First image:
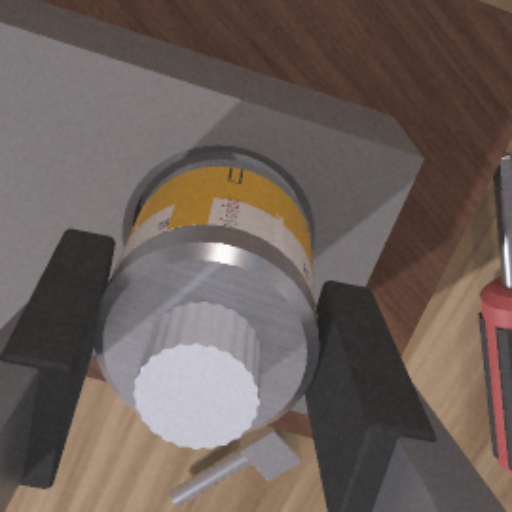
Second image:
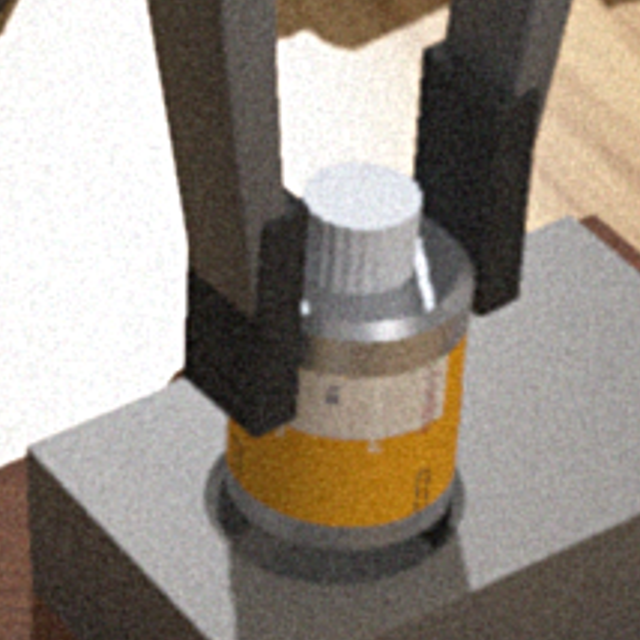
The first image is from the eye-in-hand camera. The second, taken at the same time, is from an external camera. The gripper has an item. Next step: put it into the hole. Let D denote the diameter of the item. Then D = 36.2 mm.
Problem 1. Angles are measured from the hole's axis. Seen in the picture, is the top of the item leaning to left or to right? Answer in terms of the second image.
right
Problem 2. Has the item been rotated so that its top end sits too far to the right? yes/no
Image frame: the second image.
yes
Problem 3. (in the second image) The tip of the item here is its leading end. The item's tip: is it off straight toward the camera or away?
Toward, by 2°.
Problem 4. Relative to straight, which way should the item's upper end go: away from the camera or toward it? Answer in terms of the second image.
Its upper end should go toward the camera.
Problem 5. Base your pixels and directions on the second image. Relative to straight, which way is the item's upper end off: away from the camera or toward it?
Its upper end is off away from the camera.
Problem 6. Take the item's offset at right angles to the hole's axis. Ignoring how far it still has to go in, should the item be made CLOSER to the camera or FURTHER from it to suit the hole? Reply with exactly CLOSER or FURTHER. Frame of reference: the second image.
FURTHER
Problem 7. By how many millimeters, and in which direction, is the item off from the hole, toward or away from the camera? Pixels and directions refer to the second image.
1.7 mm toward the camera
